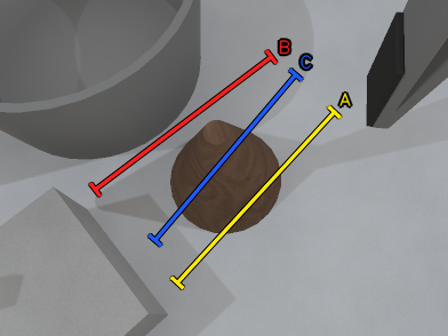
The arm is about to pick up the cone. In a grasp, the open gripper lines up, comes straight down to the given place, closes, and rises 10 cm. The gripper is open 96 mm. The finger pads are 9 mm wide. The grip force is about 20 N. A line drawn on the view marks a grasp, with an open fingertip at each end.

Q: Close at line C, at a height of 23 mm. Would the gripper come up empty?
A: No.
